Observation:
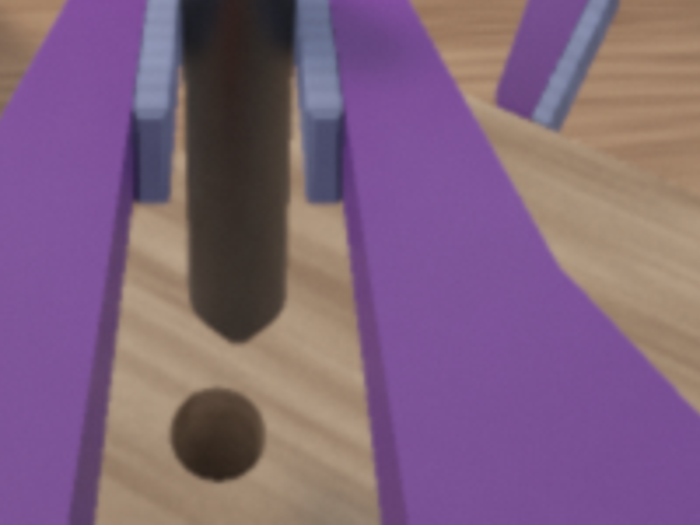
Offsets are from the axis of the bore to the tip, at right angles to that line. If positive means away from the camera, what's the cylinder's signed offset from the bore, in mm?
+4 mm
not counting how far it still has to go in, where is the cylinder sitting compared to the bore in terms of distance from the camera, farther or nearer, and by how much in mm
farther, 4 mm
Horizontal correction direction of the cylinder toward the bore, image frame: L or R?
L
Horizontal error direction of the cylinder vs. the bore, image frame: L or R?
R
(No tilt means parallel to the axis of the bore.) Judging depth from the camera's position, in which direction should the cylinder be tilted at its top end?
Toward the camera's position
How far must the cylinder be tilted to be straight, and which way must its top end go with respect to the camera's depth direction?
3 degrees, top end toward the camera
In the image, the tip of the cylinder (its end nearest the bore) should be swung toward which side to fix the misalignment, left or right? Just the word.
left
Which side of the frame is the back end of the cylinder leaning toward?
Left
